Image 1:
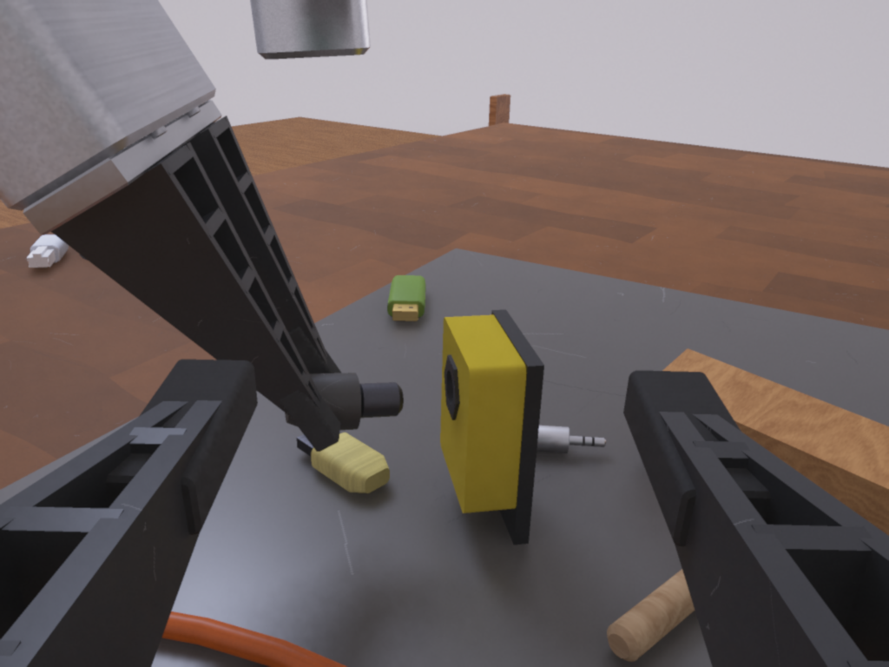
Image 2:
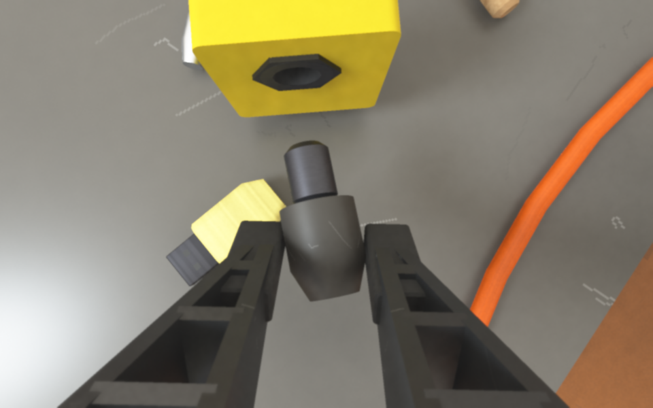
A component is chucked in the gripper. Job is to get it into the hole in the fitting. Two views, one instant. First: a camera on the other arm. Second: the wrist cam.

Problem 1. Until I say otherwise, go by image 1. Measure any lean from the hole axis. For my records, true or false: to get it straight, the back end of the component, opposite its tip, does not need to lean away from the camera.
False
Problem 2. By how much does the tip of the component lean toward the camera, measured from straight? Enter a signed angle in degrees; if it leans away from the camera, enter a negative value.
-8°
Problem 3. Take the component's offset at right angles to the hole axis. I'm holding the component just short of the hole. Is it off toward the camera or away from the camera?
It's off away from the camera.
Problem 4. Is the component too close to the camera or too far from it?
Too far
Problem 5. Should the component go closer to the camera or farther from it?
Closer
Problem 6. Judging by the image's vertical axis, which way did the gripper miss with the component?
Down
